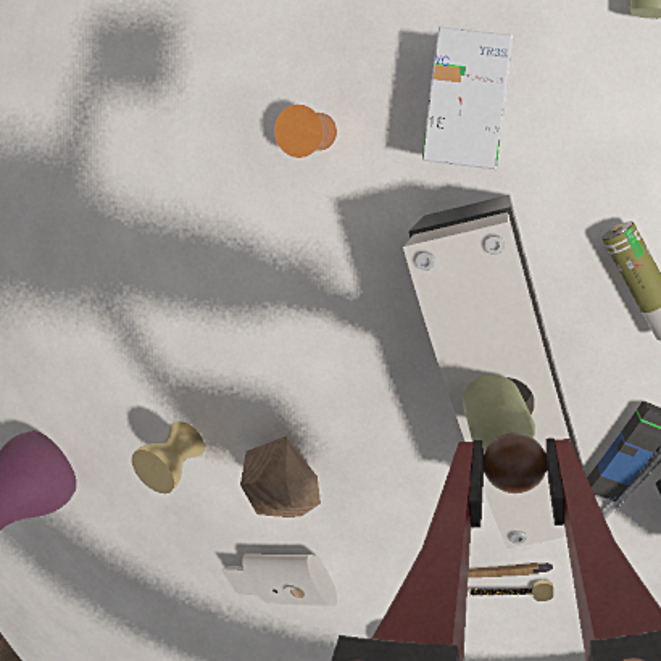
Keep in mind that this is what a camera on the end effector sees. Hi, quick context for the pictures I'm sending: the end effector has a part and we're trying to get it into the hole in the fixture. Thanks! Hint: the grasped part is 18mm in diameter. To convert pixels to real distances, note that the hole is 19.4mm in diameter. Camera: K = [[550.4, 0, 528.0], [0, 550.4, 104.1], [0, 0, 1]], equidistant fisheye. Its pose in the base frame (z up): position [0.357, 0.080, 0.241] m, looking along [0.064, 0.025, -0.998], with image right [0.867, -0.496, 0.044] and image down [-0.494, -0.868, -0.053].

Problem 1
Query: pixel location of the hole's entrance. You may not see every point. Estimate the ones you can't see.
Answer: [503, 403]
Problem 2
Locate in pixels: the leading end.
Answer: [491, 399]
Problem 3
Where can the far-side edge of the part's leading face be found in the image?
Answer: [491, 422]
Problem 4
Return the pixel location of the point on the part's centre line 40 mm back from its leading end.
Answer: [516, 467]
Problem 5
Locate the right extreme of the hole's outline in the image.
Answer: [534, 404]
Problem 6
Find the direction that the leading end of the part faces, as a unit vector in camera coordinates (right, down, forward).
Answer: [-0.22, 0.06, 0.97]
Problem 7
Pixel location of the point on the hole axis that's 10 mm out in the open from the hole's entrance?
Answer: [503, 418]
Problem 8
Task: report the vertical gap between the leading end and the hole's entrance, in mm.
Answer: 1.6 mm
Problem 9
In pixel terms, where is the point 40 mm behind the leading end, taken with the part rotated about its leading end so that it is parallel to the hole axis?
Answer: [488, 470]
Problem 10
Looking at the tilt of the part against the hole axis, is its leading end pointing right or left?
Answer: left
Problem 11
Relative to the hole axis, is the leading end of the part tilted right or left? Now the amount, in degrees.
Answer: left, 9.9°
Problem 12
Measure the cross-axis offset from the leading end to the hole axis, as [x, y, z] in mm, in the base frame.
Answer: [2.1, -4.0, 0.0]
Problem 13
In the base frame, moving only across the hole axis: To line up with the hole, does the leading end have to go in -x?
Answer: no
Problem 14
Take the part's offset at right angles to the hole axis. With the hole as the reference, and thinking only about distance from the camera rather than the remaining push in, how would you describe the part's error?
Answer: Closer to the camera than the target
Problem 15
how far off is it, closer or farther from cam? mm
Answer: closer, 2.3 mm
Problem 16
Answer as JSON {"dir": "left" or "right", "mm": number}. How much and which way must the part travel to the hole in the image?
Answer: {"dir": "right", "mm": 3.9}
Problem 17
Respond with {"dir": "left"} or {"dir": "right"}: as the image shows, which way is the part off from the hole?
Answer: {"dir": "left"}
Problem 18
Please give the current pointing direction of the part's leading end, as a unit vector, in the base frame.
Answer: [-0.15, 0.08, -0.98]
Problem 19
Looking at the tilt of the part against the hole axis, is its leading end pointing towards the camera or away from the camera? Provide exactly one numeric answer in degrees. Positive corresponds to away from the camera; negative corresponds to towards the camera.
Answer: 0.9
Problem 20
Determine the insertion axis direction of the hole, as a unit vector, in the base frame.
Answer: [0.00, 0.00, -1.00]
